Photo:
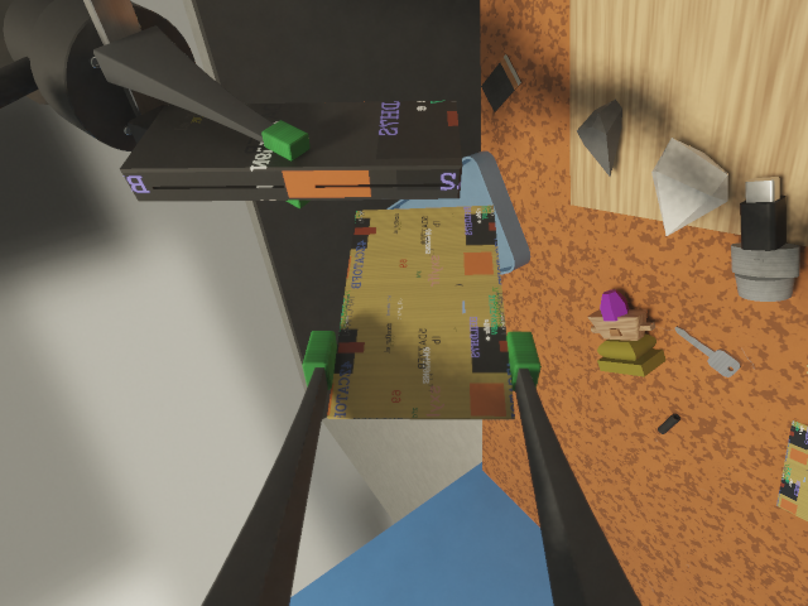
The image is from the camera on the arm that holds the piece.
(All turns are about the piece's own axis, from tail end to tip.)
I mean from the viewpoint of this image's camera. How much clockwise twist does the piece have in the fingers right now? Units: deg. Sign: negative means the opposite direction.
-4

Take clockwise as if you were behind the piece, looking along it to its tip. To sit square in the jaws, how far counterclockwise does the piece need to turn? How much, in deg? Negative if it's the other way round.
-4

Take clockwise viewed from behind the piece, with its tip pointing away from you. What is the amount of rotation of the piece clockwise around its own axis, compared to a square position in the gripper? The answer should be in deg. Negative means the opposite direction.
-4
